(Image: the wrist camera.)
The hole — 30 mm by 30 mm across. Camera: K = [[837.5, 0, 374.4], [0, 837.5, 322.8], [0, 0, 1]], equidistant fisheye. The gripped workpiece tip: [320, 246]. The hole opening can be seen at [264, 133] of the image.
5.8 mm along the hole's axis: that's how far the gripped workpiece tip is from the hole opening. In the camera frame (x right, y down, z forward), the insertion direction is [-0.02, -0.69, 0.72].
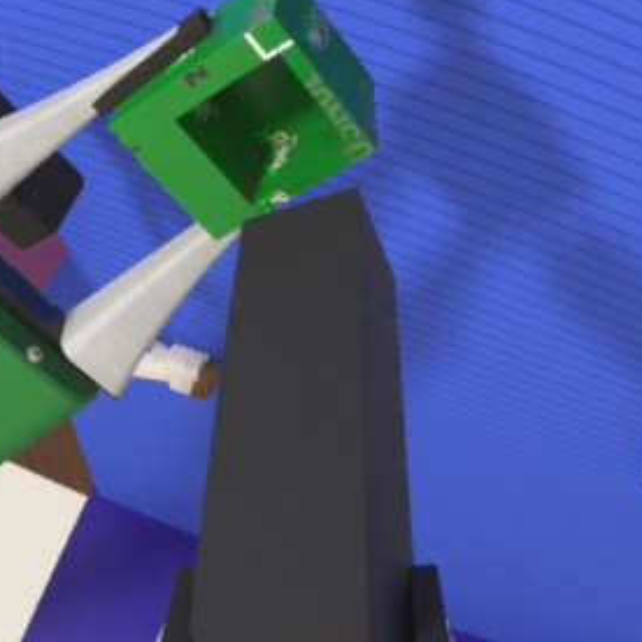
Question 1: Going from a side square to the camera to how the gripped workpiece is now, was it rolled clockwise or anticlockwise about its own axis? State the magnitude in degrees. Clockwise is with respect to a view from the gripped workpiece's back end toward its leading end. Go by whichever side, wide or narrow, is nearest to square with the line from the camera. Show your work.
Across its leading end, its midline runs from [270, 260] to [373, 231]
Square to the camera, that would run from [265, 244] to [375, 248]
So it's rolled about 22° anticlockwise
So: anticlockwise, 22°
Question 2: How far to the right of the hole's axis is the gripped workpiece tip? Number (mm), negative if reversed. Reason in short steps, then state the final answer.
Leading end at [320, 246], hole at [264, 133]
Gap along the axis ≈ 5.8 mm
Pushed straight in, it lands at [321, 232]
Its miss has a component of 66.8 px to the right
Scale that way ≈ 4.15 px/mm
Offset = 66.8 / 4.15 = 16.1 mm
So: +16.1
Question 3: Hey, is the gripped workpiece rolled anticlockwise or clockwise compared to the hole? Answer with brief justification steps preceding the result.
Across its leading end, its midline runs from [270, 260] to [373, 231]
Matched to the hole, that would run from [276, 270] to [366, 221]
So it's rolled about 14° clockwise
So: clockwise
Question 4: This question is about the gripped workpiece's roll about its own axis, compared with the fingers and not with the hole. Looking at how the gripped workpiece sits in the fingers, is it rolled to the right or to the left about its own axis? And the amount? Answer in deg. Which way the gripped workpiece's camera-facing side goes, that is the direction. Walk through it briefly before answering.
Across its leading end, its midline runs from [270, 260] to [373, 231]
Square in the fingers, that would run from [265, 246] to [375, 246]
So it's rolled about 20° to the left
So: left, 20°
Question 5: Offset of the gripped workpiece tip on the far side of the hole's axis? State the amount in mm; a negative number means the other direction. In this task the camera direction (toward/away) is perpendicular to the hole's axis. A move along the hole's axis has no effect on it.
+27.0
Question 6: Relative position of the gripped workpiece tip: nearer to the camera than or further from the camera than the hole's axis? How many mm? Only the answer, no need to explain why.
further, 27.0 mm
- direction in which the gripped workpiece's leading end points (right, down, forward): [-0.03, -0.69, 0.73]
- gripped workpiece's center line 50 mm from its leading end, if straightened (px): [314, 400]
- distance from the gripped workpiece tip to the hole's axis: 31.4 mm
